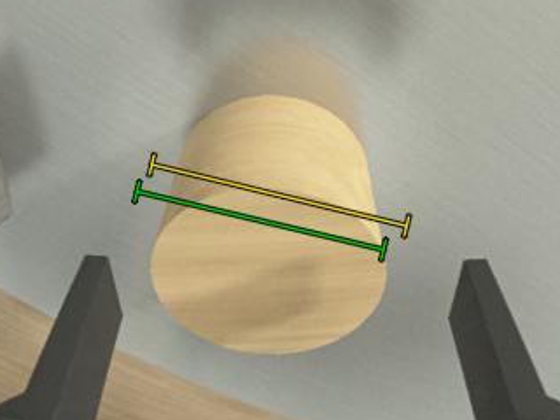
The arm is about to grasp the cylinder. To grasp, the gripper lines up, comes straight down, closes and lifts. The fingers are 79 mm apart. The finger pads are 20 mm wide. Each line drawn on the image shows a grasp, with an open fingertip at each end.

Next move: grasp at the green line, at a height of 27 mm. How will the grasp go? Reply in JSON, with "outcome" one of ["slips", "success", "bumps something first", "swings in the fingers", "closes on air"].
{"outcome": "success"}
